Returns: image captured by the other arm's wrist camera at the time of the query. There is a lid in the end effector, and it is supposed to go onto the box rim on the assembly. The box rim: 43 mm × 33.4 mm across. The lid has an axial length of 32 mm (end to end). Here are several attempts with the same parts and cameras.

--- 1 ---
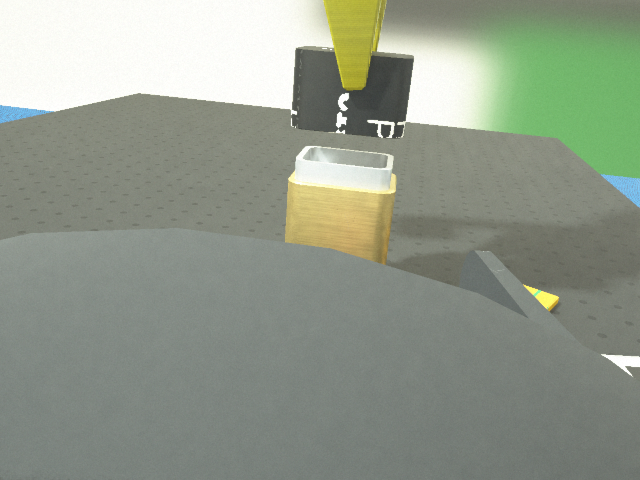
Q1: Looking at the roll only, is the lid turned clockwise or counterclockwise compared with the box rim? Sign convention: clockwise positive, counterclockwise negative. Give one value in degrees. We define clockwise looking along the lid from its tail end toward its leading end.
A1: 0

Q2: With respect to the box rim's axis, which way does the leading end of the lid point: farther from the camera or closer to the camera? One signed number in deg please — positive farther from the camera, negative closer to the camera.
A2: 0

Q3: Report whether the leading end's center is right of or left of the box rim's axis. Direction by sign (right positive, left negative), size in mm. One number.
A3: 0

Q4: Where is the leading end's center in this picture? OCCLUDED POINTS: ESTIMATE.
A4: (349, 126)

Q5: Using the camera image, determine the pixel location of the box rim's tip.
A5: (346, 157)

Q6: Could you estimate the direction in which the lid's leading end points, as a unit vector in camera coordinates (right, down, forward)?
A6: [-0.08, 0.93, 0.37]

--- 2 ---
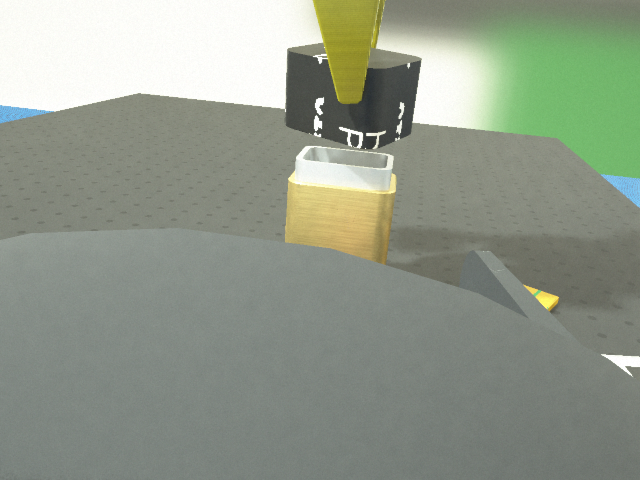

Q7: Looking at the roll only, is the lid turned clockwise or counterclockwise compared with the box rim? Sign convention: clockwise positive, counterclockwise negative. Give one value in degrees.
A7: +29

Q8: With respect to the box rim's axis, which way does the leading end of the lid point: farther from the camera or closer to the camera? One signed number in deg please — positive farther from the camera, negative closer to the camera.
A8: +7

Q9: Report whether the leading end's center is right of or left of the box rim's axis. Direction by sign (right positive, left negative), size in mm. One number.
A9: -1

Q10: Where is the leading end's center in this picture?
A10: (347, 128)

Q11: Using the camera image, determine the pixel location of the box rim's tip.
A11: (346, 157)

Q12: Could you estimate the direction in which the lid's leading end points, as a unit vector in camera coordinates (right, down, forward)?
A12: [-0.06, 0.88, 0.48]

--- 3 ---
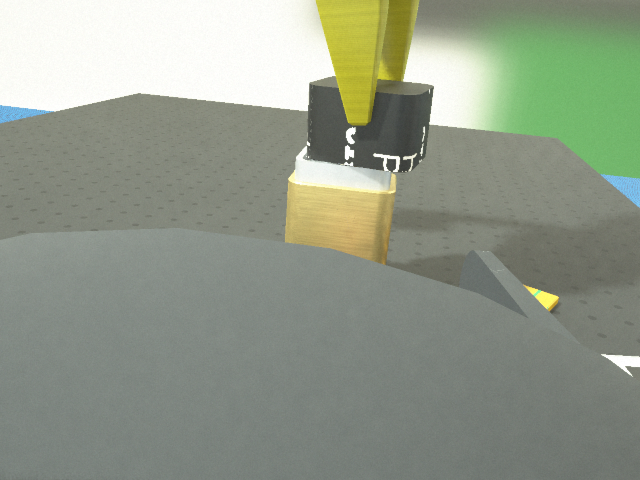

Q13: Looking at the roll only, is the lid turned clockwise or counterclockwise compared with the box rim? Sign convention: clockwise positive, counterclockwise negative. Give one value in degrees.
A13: +14

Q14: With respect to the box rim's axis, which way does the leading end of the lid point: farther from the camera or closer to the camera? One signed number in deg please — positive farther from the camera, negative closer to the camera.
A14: +2

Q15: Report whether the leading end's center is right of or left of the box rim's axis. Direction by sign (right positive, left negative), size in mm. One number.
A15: +9

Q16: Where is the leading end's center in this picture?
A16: (366, 156)

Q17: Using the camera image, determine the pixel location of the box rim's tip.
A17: (346, 157)

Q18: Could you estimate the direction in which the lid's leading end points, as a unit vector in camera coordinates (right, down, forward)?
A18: [-0.05, 0.92, 0.40]

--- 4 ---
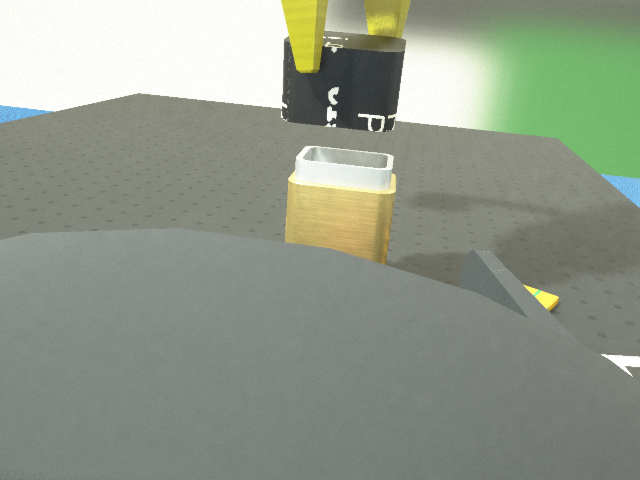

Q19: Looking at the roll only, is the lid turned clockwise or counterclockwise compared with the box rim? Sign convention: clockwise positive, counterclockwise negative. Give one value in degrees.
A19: 0

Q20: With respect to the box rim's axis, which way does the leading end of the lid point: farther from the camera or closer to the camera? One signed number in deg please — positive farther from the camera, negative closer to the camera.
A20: +7

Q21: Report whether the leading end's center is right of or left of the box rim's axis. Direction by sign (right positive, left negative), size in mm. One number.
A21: -4

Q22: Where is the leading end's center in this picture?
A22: (341, 114)

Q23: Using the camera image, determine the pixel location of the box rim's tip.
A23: (346, 157)

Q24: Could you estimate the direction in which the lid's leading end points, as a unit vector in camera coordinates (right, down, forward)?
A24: [-0.06, 0.87, 0.48]

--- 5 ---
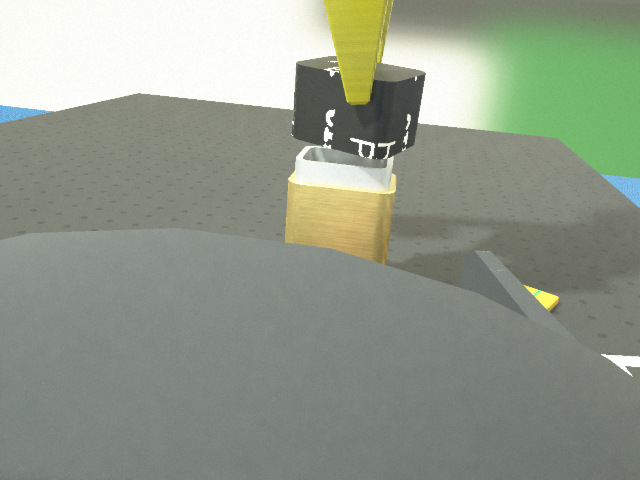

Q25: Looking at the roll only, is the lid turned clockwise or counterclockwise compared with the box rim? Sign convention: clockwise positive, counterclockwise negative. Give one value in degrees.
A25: +24

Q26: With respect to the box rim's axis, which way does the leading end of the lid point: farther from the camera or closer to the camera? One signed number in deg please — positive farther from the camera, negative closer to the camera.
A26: +5

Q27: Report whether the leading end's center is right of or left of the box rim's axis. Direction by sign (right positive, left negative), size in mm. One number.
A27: +2

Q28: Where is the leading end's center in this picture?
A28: (353, 139)

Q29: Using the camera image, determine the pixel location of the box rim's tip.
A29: (346, 157)

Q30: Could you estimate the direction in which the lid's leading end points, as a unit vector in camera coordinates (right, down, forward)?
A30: [-0.08, 0.89, 0.45]

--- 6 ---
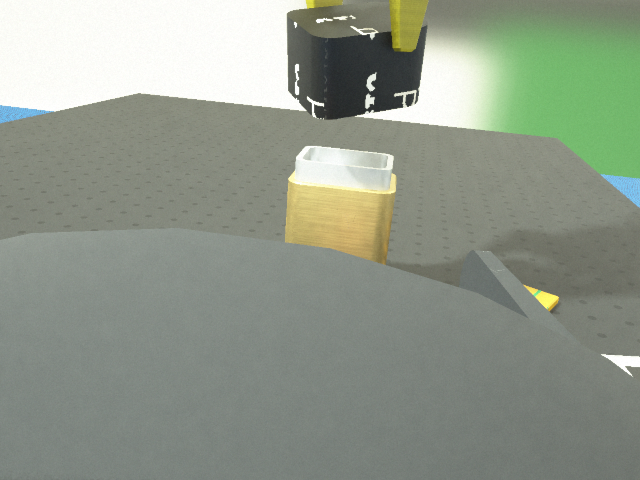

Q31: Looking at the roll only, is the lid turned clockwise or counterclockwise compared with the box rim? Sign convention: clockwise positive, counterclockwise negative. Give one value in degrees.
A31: -32

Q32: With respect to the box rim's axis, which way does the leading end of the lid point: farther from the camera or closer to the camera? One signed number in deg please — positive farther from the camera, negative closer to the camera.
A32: +16

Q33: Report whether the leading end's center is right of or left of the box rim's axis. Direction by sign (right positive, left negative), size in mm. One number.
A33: 0

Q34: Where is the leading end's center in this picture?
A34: (352, 95)

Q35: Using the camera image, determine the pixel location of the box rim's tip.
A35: (346, 157)

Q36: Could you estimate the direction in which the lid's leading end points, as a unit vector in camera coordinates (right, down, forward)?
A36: [-0.01, 0.79, 0.61]

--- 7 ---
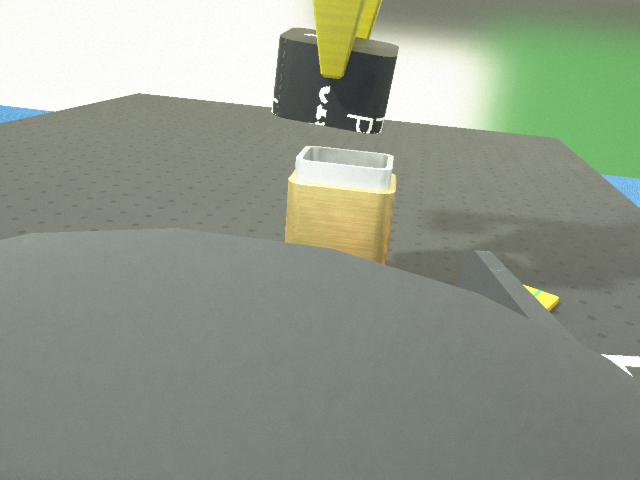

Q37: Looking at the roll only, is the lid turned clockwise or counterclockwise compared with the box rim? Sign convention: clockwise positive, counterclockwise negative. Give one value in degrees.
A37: 0

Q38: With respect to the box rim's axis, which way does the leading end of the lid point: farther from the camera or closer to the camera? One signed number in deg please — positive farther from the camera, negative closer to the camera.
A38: +7

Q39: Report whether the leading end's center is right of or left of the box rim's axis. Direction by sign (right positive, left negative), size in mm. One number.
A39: -9

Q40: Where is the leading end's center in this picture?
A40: (330, 114)

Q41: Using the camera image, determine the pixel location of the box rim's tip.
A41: (346, 157)

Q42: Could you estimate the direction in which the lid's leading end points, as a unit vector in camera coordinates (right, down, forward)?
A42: [-0.14, 0.87, 0.47]

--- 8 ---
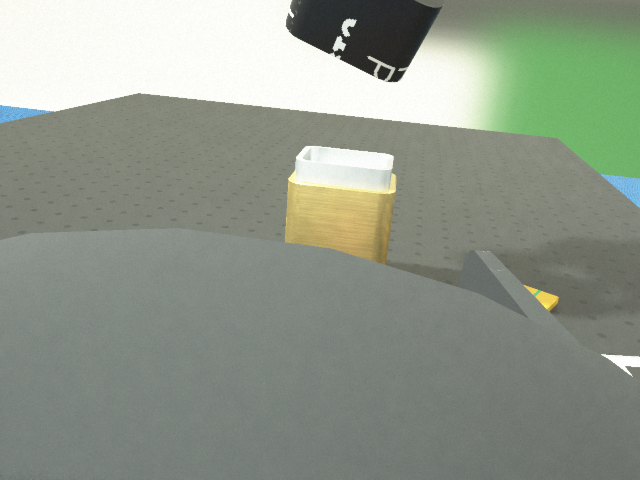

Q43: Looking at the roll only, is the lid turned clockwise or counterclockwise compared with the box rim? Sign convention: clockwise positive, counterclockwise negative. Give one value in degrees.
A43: +2

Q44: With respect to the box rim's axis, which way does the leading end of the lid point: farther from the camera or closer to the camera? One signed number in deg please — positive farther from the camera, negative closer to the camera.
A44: +29

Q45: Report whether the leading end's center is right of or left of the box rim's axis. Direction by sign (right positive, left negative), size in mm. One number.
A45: -3

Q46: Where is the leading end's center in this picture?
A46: (351, 35)

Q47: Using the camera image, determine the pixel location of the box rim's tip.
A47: (346, 157)

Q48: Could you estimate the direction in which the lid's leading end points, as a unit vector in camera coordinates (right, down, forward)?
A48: [-0.33, 0.57, 0.75]
